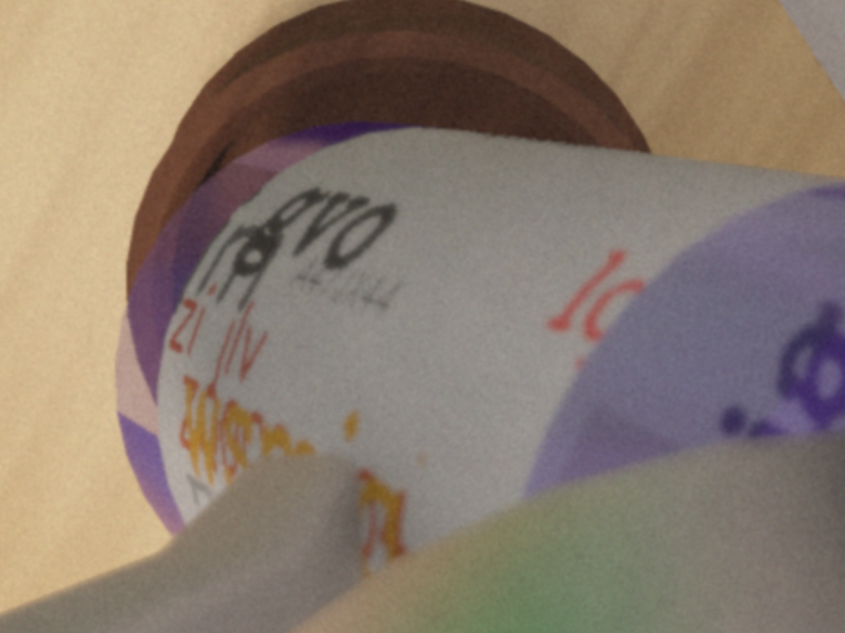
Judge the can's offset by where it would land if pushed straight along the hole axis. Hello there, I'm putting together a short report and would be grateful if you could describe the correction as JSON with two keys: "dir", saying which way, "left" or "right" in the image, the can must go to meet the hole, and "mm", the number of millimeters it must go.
{"dir": "right", "mm": 4.8}
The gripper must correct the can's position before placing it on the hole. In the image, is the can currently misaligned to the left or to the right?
To the left
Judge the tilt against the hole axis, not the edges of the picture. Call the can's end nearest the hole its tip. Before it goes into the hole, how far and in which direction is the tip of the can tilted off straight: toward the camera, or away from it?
11° away from the camera
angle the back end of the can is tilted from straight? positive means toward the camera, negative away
+11°
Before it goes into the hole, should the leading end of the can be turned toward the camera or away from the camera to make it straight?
toward
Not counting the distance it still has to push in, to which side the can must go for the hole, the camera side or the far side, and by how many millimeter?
To the camera side, 4.3 mm.
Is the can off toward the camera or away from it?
away
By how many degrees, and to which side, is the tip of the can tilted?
26° to the left
